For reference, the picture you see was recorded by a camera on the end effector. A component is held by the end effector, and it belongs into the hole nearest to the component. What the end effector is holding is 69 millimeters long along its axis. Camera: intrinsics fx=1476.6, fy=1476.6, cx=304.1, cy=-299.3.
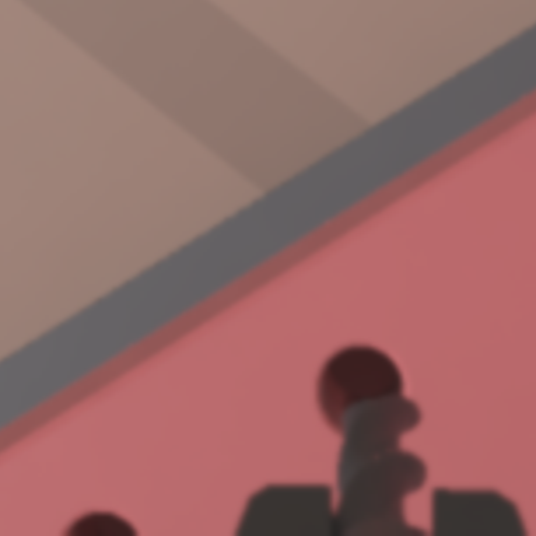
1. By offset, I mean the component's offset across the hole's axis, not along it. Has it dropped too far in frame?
No
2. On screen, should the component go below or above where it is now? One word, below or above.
below
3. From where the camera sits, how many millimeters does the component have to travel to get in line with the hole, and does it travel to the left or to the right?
2 mm, to the left
